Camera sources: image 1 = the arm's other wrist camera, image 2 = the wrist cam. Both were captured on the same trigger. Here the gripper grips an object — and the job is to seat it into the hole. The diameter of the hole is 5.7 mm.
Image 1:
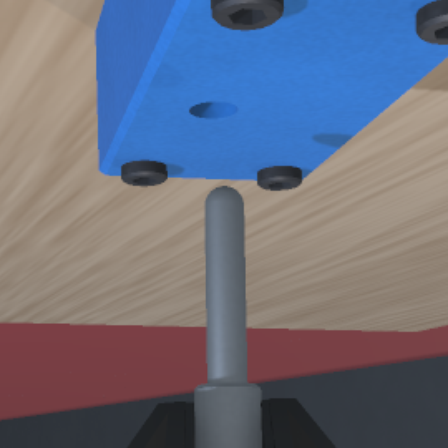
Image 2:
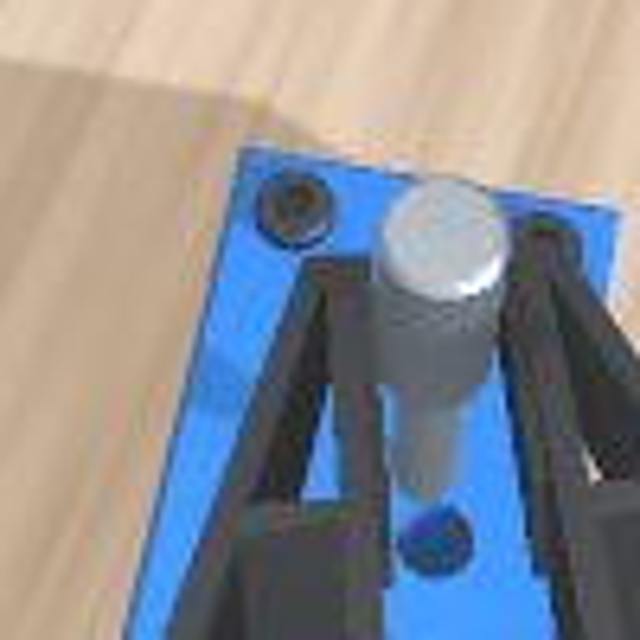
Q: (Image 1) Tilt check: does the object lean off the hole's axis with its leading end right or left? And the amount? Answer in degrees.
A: 1° right
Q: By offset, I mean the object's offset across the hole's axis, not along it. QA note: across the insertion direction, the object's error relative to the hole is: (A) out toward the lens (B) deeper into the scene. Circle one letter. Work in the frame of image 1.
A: B
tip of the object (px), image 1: [224, 187]
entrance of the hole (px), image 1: [213, 110]
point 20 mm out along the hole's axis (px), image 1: [219, 280]
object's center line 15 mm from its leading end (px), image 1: [226, 314]
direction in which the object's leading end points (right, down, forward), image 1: [-0.02, -0.99, 0.11]
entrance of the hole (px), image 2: [435, 540]
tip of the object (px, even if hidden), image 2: [422, 479]
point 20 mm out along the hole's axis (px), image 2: [439, 441]
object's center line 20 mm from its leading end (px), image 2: [431, 374]
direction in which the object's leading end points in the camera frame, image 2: [-0.02, 0.53, 0.85]
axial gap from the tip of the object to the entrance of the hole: 9 mm
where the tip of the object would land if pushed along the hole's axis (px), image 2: [421, 521]
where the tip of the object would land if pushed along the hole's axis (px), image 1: [221, 114]
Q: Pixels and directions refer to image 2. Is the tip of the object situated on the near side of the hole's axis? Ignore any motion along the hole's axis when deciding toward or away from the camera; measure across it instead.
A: no
